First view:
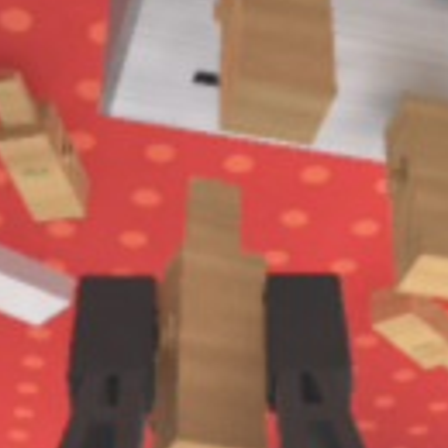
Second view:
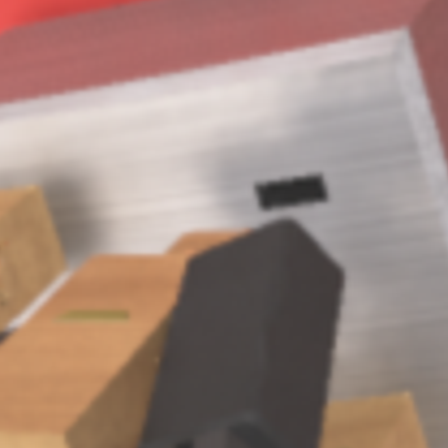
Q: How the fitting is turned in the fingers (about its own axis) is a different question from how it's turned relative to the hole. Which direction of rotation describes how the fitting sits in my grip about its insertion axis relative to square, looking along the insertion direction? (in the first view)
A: Clockwise
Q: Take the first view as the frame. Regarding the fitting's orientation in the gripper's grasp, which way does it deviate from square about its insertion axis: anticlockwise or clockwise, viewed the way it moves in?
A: Clockwise
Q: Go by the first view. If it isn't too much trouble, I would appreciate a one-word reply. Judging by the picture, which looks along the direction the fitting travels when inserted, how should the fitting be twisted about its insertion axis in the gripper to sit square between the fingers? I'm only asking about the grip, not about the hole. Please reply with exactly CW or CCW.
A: CCW
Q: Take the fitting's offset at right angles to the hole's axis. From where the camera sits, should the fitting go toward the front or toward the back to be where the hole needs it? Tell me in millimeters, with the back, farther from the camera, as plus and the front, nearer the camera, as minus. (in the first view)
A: -2.2 mm
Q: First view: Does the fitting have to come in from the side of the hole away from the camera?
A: Yes
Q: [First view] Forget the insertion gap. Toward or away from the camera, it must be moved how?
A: Toward the camera
